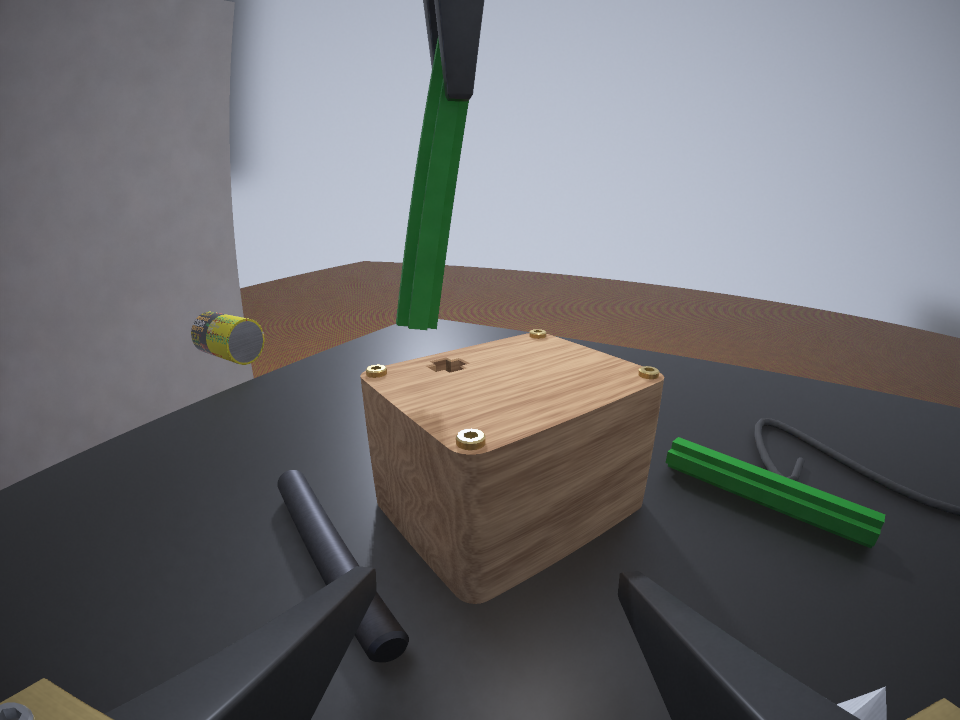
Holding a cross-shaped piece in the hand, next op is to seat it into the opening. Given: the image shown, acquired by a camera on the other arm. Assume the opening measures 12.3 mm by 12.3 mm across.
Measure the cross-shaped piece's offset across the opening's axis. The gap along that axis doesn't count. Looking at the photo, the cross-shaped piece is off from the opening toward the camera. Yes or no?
Yes
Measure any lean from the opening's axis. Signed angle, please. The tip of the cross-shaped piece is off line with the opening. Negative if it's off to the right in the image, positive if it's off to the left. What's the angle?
9°
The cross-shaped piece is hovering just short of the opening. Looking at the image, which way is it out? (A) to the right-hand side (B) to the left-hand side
B
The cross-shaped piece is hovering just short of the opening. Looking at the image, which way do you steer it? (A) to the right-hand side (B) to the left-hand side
A
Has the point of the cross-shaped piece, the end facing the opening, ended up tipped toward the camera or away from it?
Toward the camera
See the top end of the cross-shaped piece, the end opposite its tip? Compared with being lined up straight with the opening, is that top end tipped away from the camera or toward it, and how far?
Away from the camera, 5 degrees.
